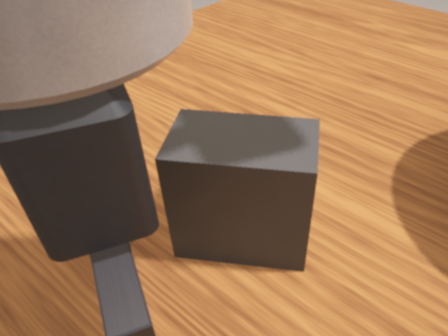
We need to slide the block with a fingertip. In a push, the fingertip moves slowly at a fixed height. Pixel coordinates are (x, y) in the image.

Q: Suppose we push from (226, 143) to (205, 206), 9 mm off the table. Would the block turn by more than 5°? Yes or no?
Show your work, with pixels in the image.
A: In the image, it goes mostly down.
The center of mass is at (243, 191). Projected to the push's height, it's at (244, 222).
The push's line passes left of the center of mass.
Pushing down, left of the center of mass, turns it counterclockwise.
Answer: Yes
